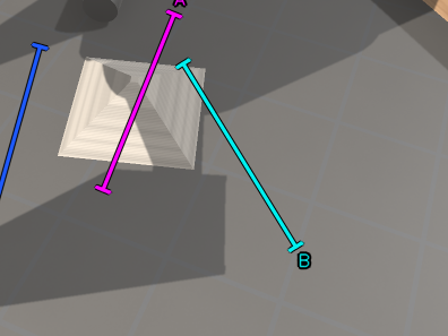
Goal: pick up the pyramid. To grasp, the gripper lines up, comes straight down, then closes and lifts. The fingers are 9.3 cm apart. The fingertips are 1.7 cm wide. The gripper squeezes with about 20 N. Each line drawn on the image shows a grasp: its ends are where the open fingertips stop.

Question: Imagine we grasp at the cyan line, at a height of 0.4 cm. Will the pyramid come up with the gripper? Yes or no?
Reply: No
